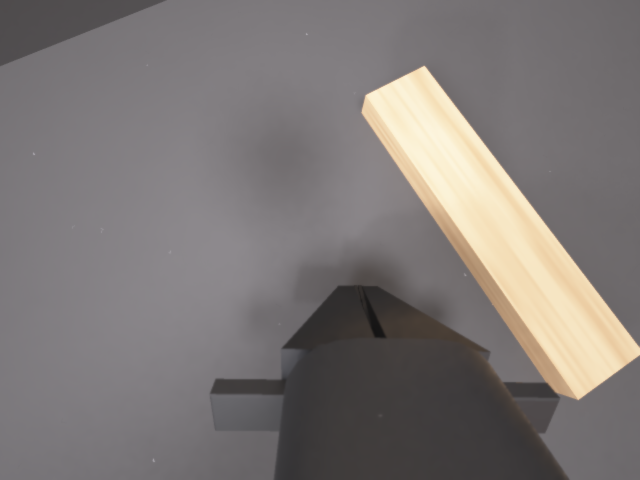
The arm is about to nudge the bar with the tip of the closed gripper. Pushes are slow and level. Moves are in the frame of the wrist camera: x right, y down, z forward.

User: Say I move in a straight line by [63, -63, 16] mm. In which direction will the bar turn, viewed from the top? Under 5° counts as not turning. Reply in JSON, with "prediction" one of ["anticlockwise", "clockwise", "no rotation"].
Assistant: {"prediction": "clockwise"}

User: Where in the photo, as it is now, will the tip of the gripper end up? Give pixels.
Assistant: [478, 161]
